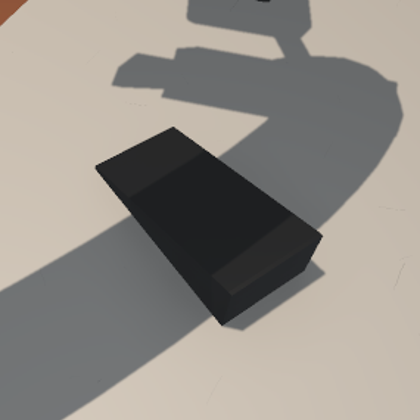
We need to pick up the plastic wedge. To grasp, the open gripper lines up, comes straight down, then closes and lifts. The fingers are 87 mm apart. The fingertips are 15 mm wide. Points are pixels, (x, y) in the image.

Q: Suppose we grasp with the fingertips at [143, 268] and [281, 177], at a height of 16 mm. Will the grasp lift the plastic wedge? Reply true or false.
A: true
